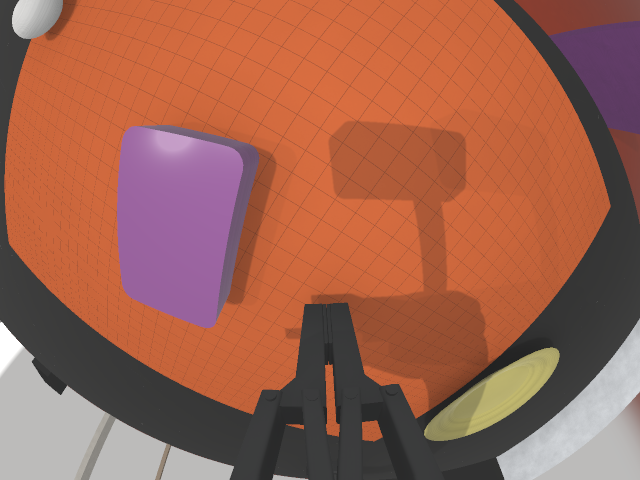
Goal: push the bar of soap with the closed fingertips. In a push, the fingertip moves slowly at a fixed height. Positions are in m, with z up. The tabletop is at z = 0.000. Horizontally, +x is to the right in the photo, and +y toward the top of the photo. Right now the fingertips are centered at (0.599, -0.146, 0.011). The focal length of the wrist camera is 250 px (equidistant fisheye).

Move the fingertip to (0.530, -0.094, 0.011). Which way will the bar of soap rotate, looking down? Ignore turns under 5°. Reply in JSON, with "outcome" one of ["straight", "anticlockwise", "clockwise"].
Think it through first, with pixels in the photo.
The push goes from (326, 315) to (187, 229).
In the photo, it goes mostly left.
The center of mass is at (178, 228).
The push's line passes through the center of mass.
Pushing left, through the center of mass, slides it with almost no turn.
Answer: {"outcome": "straight"}

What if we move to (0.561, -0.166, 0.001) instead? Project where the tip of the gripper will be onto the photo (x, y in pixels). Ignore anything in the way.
(265, 328)
